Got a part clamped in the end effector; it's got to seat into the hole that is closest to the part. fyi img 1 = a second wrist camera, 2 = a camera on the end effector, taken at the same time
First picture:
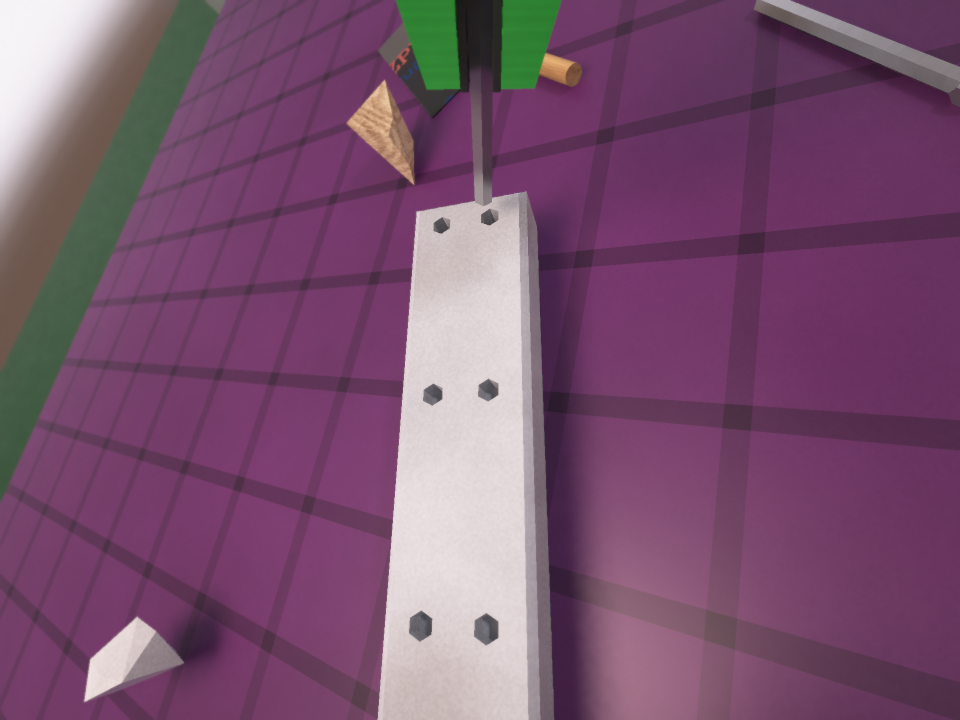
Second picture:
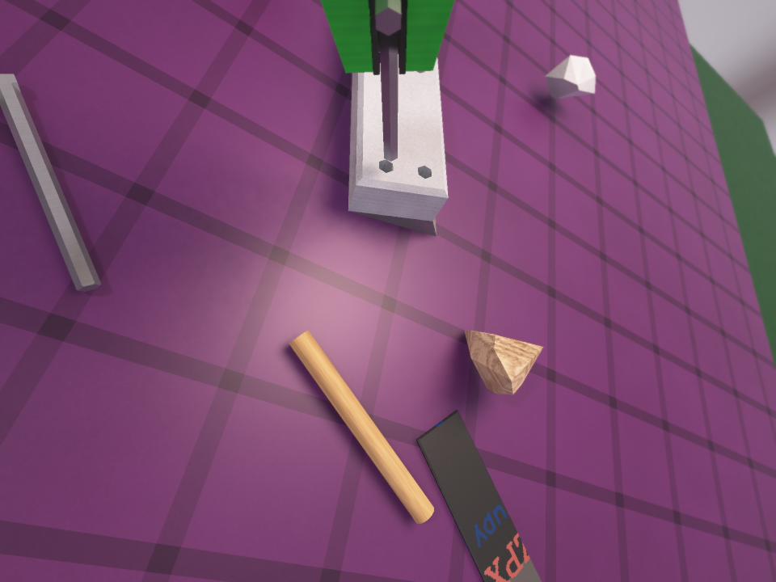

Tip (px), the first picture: (483, 199)
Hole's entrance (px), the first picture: (489, 217)
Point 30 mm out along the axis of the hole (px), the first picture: (455, 135)
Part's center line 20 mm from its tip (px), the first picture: (482, 141)
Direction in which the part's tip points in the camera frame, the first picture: [0.02, 0.38, 0.93]
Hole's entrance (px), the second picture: (386, 166)
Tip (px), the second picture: (390, 155)
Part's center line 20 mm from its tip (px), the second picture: (389, 108)
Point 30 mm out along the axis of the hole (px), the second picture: (411, 99)
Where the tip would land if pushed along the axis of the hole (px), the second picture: (386, 168)
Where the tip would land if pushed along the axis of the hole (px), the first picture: (489, 214)

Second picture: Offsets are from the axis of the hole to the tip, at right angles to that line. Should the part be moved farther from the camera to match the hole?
Yes

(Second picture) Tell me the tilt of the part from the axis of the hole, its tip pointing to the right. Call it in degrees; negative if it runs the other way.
15

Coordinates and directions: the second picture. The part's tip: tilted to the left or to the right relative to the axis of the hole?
Right

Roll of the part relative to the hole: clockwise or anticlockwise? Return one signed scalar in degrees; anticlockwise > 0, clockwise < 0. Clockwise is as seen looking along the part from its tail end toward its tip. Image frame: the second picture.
0
